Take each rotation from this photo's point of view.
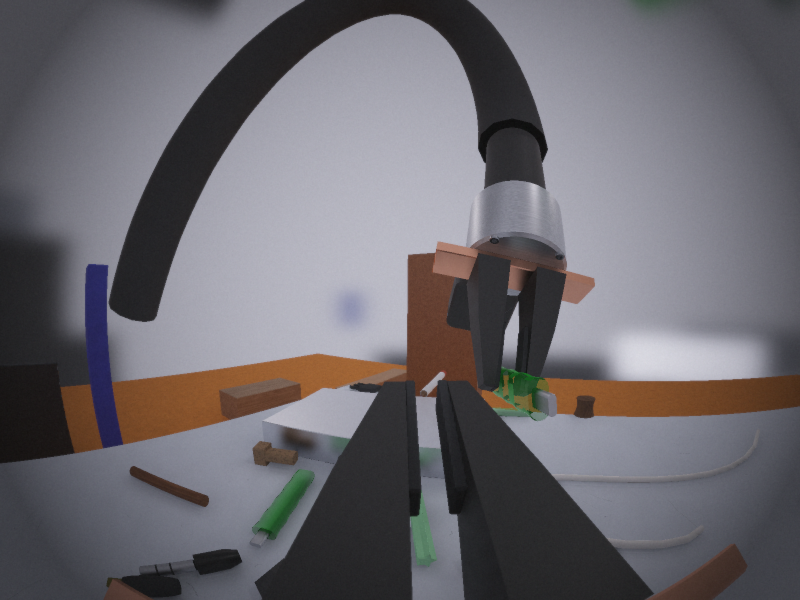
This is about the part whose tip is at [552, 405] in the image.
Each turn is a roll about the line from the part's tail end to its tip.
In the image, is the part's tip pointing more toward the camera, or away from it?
toward
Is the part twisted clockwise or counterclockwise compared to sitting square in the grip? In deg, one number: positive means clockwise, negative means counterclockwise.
-19
